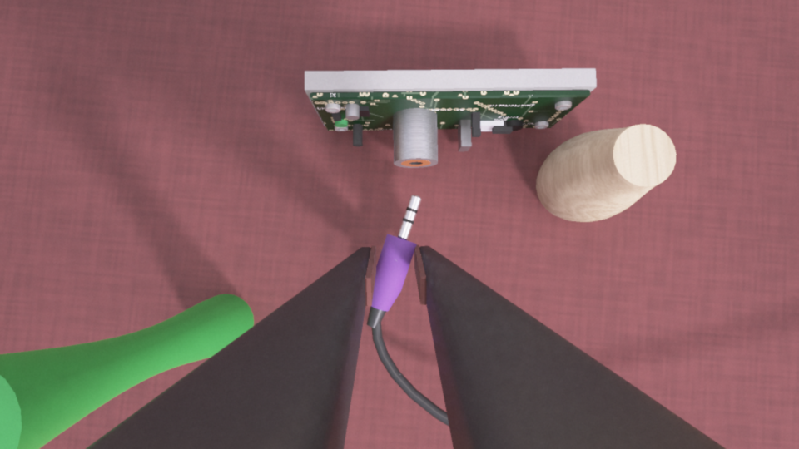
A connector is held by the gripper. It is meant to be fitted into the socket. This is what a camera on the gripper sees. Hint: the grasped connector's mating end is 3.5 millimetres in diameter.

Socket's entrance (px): [415, 163]
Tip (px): [416, 195]
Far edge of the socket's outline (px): [415, 164]
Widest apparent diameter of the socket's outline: 14 px
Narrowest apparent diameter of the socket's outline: 3 px
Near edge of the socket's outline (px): [415, 161]
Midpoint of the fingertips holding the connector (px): [395, 256]
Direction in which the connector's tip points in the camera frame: [0.32, -0.95, 0.02]
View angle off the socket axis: 77°
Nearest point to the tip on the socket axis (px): [416, 195]
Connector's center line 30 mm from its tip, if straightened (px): [418, 294]
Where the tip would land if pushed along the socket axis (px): [416, 163]
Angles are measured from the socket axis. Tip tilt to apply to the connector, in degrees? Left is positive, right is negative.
+20°
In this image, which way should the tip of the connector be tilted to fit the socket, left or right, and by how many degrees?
Left, 20 degrees
